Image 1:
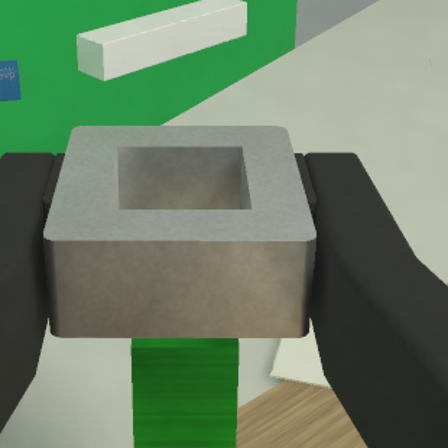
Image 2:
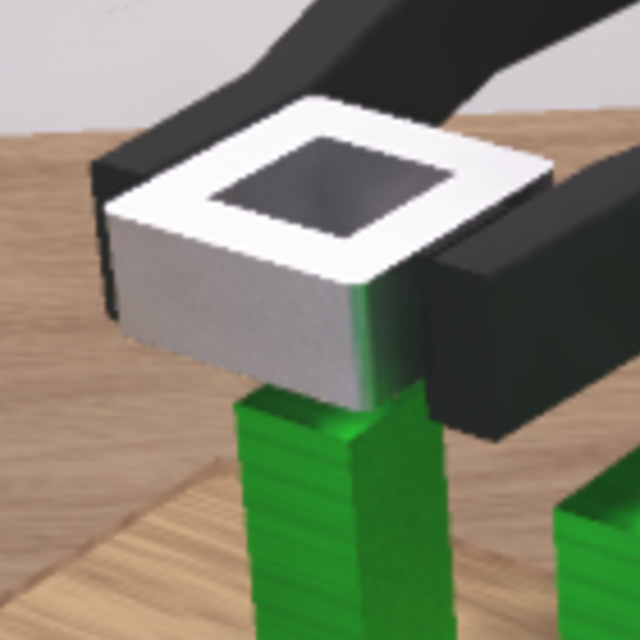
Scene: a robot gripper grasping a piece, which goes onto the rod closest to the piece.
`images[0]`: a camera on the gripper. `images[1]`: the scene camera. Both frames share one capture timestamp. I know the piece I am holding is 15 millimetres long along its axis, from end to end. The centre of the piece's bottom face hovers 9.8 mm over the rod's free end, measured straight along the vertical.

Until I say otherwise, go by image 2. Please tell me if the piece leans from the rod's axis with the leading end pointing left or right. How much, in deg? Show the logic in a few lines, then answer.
Leading end at (343, 311)
10 mm back along its center line: (336, 229)
If it were straight, that would be at (336, 229)
The difference has a component of 0.2 px left
At about 9.35 px/mm, that's 0.2 / 9.35 = 0.0 mm
Its top leans asin(0.0 / 10) = 0° that way
=> 0°

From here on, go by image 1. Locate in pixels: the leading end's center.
(179, 265)

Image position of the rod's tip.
(184, 314)

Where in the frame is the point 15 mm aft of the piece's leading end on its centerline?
(179, 177)

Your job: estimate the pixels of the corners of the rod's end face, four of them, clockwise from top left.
(136, 284), (233, 284), (239, 347), (130, 347)

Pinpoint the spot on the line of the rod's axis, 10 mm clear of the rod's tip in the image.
(185, 260)

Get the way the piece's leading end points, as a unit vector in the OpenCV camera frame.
[0.00, 0.92, 0.39]

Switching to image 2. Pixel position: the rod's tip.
(337, 391)

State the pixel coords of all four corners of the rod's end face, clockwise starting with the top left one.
(233, 403), (327, 344), (440, 380), (347, 440)

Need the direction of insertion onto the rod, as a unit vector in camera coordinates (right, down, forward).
[-0.01, 0.89, 0.46]

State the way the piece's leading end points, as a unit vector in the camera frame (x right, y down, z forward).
[-0.01, 0.89, 0.46]

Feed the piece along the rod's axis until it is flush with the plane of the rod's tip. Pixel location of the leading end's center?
(349, 389)

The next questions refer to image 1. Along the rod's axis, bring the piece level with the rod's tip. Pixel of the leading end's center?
(179, 318)

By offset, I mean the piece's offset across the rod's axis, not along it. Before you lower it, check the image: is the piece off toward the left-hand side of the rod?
Yes

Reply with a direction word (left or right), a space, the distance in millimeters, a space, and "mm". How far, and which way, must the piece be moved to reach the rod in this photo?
right 0.8 mm

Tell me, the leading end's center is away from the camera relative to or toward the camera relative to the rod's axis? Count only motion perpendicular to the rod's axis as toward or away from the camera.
toward

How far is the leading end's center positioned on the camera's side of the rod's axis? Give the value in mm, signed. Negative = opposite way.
1.1
